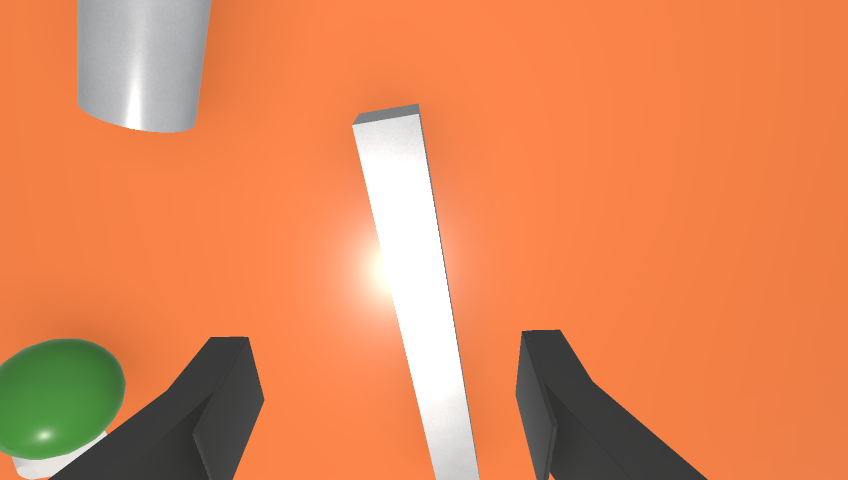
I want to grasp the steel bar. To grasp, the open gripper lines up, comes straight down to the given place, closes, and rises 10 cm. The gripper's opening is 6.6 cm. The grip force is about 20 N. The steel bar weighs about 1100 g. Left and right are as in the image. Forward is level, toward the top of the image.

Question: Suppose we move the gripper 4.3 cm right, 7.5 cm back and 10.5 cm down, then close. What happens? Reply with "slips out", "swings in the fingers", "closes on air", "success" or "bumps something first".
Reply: bumps something first
